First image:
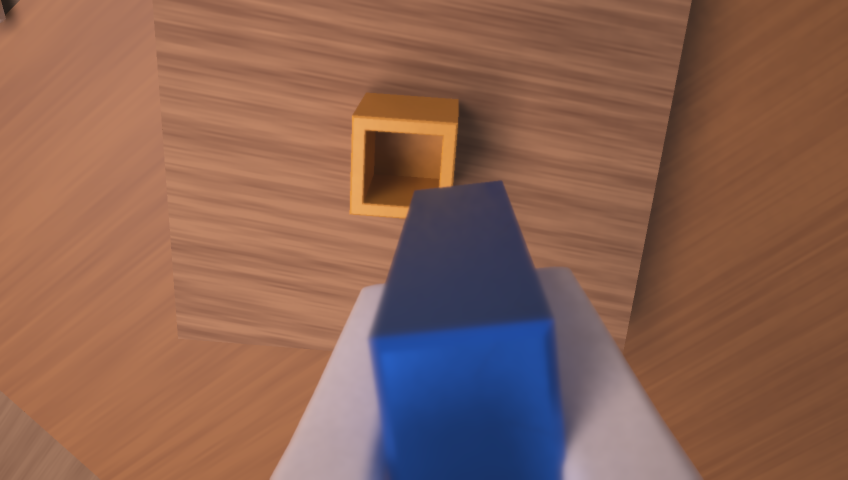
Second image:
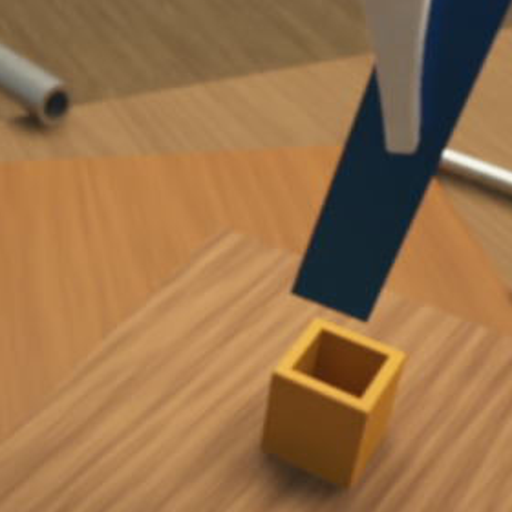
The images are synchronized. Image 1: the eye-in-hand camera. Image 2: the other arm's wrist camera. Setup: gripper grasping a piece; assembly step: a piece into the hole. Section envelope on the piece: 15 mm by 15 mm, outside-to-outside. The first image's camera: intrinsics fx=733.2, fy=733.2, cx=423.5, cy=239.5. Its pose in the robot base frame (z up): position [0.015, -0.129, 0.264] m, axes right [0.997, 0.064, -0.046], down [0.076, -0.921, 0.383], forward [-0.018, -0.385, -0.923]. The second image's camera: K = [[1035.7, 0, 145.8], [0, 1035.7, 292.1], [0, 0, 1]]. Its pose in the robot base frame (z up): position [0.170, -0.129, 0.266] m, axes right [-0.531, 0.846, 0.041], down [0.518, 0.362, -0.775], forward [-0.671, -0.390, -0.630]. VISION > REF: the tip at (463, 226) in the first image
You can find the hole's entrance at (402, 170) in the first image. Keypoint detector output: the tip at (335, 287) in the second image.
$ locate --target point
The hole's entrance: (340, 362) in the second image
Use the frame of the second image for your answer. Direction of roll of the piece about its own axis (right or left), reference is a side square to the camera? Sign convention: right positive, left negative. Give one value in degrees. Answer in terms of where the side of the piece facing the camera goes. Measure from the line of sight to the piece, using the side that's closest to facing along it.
1
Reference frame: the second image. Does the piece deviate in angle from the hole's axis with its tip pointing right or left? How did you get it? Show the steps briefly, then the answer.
Tip at (335, 287)
50 mm back along its center line: (429, 57)
If it were straight, that would be at (385, 42)
The difference has a component of 46.6 px right
At about 6.48 px/mm, that's 46.6 / 6.48 = 7.2 mm
Its tail end leans asin(7.2 / 50) = 8° that way, so its tip points left
Answer: left
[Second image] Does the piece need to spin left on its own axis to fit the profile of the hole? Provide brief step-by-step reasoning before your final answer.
Across its tip, its midline runs from (303, 275) to (368, 300)
Matched to the hole, that would run from (305, 271) to (366, 304)
So it's rolled about 11° right
Answer: yes
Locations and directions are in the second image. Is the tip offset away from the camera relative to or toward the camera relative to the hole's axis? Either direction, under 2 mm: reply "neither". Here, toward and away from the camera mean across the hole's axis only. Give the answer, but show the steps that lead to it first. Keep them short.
The second image: tip at (335, 287), hole at (340, 362)
The first image: tip at (463, 226), hole at (402, 170)
Let g be the gap along the axis, d the offset away from the second image's camera, and s the offset to the right in the second image
s ≈ -3.9 mm
In the second image it looks 13.5 mm out along the axis: 0.75 g + 0.66 d + 0.01 s = 13.5
In the first image it looks 12.7 mm across the axis (right is positive): -0.89 d - 0.45 s = 12.7
Solving: g = 28.9 mm, d = -12.3 mm
Answer: toward
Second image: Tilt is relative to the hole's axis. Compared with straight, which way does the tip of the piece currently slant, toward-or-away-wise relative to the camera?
Away from the camera
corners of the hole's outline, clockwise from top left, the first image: (365, 130), (442, 136), (437, 209), (363, 203)
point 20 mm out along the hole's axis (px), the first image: (394, 202)
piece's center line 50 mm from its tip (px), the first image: (467, 329)
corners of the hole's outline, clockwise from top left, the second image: (322, 327), (389, 355), (360, 399), (290, 368)
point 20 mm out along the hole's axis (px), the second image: (356, 289)
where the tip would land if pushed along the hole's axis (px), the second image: (314, 396)
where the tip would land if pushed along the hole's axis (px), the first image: (462, 176)
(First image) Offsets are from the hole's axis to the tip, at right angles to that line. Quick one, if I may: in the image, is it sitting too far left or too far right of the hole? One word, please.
right
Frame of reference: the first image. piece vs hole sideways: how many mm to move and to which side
12.8 mm, left
